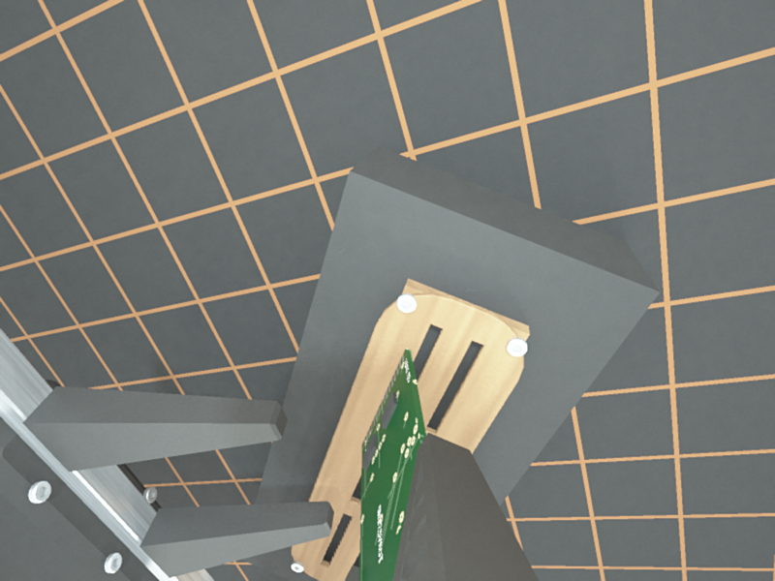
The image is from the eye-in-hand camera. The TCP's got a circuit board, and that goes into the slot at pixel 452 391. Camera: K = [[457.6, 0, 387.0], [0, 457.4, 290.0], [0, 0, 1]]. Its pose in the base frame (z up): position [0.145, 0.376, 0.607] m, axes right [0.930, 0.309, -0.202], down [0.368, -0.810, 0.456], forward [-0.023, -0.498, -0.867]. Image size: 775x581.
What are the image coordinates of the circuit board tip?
(385, 398)
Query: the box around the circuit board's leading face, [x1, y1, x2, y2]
[362, 347, 410, 445]
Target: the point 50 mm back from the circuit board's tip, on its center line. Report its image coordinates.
(394, 556)
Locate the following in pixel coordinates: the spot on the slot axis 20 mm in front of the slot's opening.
(446, 443)
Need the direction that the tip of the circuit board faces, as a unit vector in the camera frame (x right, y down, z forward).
[-0.04, -0.36, 0.93]
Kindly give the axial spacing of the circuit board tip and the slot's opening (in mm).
5.1 mm
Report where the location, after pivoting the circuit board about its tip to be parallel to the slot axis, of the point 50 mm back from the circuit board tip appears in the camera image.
(331, 572)
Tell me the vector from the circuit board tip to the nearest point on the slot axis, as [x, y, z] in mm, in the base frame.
[17.0, 7.4, 0.0]
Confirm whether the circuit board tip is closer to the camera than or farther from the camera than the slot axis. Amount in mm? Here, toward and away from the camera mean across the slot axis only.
Farther, 4.1 mm
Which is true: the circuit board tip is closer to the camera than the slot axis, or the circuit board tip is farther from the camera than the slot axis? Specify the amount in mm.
Farther, 4.1 mm
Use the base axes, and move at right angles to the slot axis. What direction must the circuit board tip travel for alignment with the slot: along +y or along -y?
+y
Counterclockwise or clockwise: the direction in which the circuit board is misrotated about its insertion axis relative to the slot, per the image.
clockwise
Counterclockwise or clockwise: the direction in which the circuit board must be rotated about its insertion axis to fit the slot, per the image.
counterclockwise
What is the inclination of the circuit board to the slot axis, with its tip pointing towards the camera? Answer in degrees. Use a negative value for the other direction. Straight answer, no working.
-9
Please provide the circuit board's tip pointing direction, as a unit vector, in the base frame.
[-0.19, -0.19, -0.96]
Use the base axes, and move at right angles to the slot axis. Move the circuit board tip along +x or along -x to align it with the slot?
+x
